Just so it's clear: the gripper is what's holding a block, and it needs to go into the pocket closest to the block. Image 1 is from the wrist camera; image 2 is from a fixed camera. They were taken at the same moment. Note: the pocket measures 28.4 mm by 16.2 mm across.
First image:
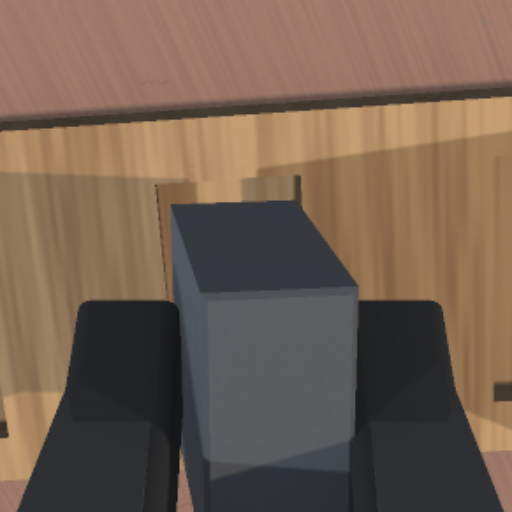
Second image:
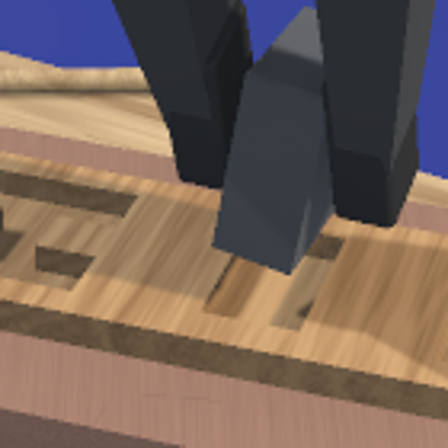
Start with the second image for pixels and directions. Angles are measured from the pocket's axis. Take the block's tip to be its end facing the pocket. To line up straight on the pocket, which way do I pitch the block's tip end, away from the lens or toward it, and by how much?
Toward the lens, 2°

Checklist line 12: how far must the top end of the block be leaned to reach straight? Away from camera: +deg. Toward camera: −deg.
2°

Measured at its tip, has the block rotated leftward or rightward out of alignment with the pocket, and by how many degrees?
Leftward, 8°

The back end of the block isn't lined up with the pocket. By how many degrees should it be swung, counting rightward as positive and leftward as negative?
-8°

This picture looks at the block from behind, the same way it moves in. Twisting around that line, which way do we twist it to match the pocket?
Counterclockwise.

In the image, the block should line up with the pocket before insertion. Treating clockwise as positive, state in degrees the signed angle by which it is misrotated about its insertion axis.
+4°

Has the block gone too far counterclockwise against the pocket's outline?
No

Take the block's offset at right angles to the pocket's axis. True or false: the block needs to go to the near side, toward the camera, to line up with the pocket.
True
